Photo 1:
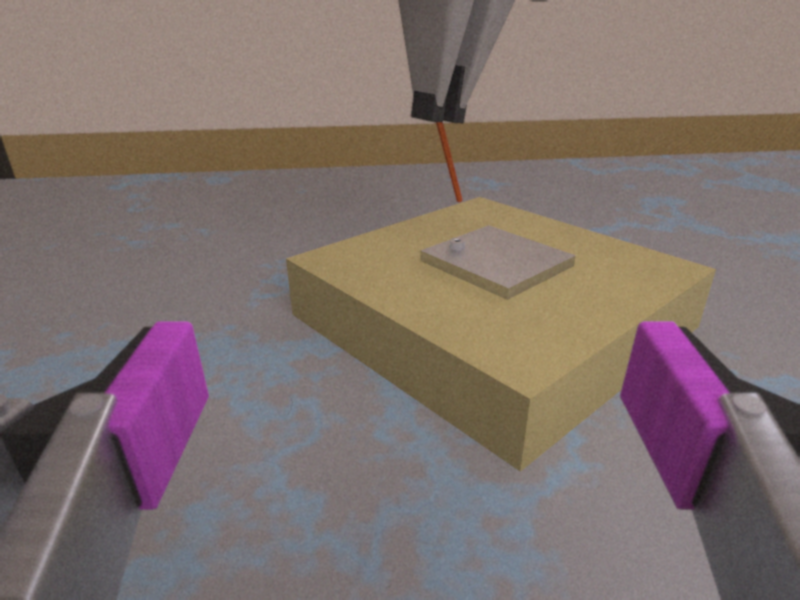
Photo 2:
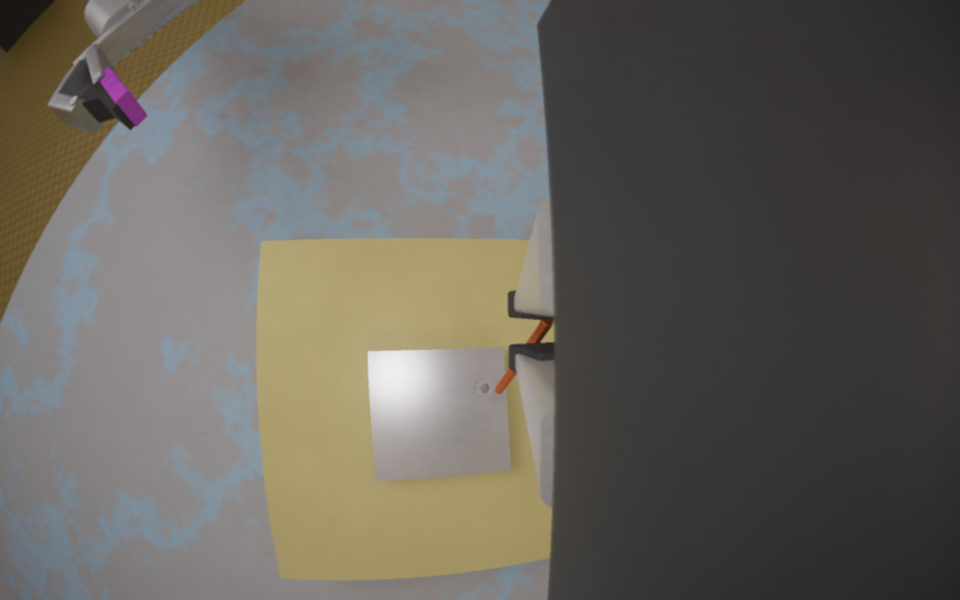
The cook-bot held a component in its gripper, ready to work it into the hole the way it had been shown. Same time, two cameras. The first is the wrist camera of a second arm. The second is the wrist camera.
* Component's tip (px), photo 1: [459, 200]
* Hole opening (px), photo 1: [457, 240]
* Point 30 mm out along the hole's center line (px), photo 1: [460, 187]
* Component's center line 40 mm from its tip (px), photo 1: [442, 133]
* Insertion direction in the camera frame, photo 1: [0.00, 0.87, 0.49]
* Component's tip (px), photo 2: [498, 390]
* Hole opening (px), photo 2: [485, 388]
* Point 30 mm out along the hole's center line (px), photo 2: [503, 390]
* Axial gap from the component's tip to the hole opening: 22.7 mm
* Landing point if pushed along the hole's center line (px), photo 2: [485, 388]
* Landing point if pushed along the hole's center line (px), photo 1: [457, 240]
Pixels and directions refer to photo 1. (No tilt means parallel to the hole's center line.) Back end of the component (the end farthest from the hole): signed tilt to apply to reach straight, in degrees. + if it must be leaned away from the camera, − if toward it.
15°
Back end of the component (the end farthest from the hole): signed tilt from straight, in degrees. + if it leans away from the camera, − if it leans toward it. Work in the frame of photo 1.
-15°
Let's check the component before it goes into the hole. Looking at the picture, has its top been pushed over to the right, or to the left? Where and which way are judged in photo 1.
Left
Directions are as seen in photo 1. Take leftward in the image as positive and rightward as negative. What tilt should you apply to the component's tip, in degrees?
15°
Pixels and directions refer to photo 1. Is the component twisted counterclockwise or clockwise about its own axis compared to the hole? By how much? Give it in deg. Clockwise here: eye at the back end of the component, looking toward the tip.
Hard to tell from this view: probably between 15° clockwise and 15° counterclockwise. A closer look or another angle would help.
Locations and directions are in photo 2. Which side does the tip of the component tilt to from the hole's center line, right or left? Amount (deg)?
0°
